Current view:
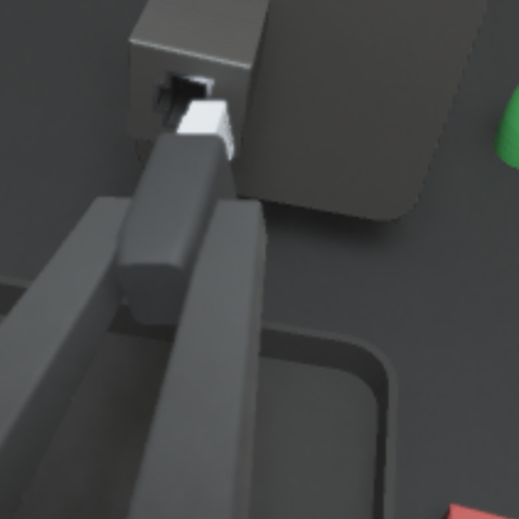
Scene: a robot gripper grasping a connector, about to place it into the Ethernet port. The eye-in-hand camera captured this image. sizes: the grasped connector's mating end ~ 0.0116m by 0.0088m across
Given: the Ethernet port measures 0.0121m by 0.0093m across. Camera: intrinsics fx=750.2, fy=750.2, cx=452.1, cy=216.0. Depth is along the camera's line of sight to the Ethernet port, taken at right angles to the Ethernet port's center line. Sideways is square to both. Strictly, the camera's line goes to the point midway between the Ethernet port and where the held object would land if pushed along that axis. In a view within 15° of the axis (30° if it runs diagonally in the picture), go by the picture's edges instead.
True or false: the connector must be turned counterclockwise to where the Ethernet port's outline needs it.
False
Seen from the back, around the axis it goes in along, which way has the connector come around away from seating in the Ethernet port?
Counterclockwise
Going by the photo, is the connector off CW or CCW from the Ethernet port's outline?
It's off 15° CCW.
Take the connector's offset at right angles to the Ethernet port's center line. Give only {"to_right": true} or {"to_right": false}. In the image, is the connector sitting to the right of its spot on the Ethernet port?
{"to_right": true}
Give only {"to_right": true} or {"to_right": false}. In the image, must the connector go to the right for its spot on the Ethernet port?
{"to_right": false}
